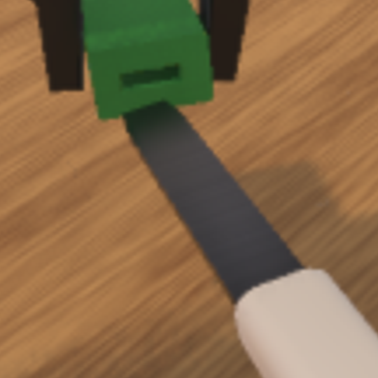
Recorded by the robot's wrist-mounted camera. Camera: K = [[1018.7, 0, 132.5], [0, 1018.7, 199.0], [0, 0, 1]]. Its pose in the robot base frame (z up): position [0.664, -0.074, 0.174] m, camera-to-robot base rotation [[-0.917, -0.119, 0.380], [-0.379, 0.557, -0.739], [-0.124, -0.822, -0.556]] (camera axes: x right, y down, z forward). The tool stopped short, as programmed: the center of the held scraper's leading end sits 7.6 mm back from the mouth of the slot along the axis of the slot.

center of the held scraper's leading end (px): [143, 109]
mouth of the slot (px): [151, 77]
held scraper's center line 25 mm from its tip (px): [178, 159]
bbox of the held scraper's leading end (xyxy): [121, 99, 165, 118]
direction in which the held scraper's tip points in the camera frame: [-0.25, -0.44, 0.87]
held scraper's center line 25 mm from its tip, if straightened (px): [161, 169]
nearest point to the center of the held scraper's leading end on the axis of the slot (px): [157, 92]
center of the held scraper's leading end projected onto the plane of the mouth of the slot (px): [138, 93]
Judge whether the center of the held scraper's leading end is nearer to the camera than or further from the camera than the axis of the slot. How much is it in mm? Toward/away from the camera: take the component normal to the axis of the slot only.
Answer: 3 mm further
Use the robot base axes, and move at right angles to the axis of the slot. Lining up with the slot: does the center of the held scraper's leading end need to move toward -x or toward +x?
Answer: -x
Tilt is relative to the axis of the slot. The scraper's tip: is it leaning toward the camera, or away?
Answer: away
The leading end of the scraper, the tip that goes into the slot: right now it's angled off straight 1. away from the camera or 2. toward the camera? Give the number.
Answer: 1
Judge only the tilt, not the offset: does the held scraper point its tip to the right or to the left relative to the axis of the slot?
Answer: left
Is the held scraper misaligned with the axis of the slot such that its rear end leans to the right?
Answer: yes
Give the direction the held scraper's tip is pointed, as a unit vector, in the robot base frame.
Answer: [0.61, -0.79, -0.09]
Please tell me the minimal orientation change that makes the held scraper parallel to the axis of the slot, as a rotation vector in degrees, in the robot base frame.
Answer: [-3, -1, -8]
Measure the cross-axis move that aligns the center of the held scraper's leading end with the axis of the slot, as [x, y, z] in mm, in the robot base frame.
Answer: [-2.7, -1.7, 3.0]
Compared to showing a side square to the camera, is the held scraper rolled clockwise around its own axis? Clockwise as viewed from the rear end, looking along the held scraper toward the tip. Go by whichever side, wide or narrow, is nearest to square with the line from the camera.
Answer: yes
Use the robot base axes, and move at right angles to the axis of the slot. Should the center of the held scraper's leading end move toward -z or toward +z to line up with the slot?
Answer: +z
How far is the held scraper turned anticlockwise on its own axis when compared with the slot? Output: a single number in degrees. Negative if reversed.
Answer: 6
